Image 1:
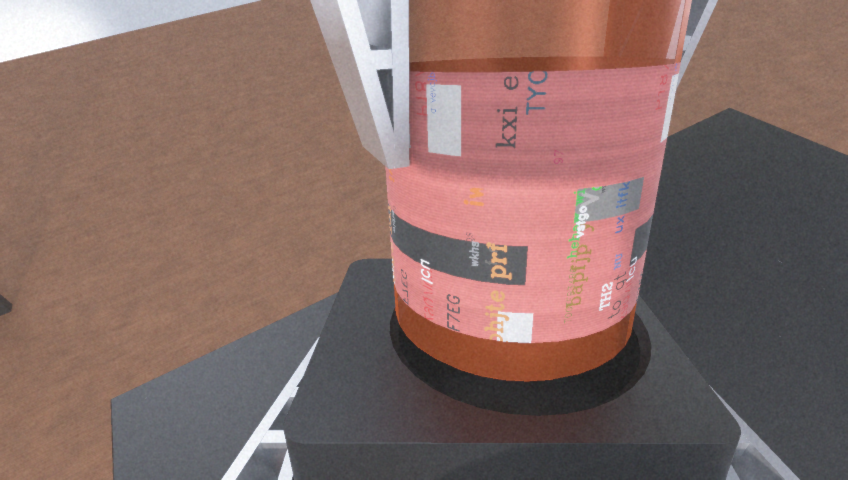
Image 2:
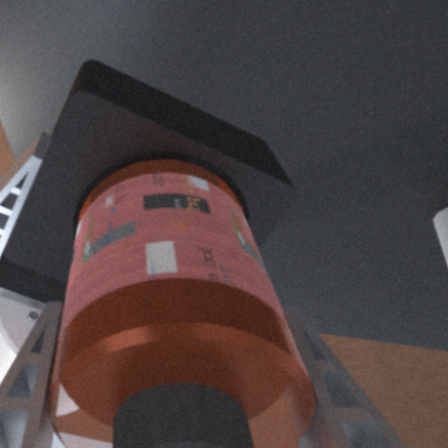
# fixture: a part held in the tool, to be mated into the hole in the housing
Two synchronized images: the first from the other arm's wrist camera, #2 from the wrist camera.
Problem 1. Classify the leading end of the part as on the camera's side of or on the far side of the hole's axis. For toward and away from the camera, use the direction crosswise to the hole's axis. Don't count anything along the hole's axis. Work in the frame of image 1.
far side
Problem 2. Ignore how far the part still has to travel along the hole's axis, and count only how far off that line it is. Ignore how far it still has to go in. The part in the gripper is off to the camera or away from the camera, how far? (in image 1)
Away from the camera, 1 mm.
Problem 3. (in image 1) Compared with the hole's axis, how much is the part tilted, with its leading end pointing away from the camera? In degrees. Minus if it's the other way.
0
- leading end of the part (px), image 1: (508, 307)
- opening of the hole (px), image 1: (514, 319)
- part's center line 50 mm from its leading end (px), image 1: (518, 103)
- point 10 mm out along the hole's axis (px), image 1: (516, 284)
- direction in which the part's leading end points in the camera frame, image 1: [0.03, 0.92, 0.40]
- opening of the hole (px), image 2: (159, 231)
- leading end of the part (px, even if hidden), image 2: (159, 230)
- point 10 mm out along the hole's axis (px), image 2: (161, 248)
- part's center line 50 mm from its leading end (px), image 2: (171, 342)
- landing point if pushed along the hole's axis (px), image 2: (159, 226)
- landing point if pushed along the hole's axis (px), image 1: (508, 315)
